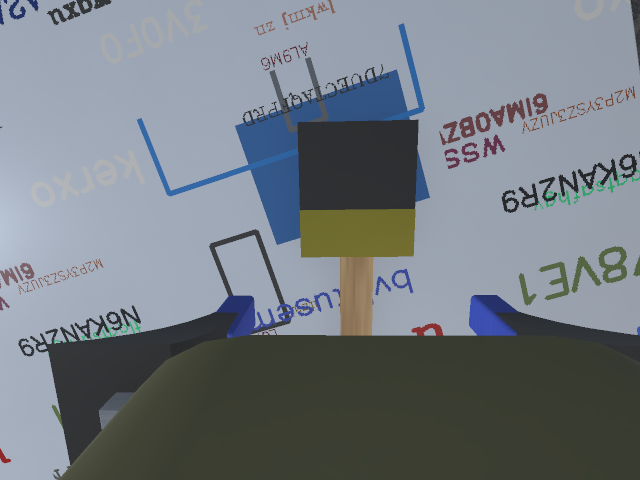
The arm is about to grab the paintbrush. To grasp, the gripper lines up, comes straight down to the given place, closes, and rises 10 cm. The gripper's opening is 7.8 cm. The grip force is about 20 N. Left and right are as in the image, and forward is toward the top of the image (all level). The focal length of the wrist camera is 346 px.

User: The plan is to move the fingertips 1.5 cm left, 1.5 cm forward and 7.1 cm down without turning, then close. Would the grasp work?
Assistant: No.

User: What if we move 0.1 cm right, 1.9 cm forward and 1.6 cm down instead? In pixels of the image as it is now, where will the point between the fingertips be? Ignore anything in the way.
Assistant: (361, 250)

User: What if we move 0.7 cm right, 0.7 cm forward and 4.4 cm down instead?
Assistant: (368, 260)
